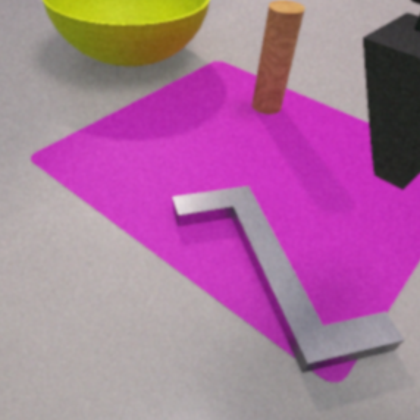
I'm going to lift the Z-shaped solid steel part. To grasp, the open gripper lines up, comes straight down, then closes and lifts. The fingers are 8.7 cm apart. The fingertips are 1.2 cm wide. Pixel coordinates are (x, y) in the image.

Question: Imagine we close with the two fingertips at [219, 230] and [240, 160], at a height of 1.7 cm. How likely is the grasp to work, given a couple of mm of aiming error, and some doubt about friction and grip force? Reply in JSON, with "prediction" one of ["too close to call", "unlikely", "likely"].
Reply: {"prediction": "unlikely"}
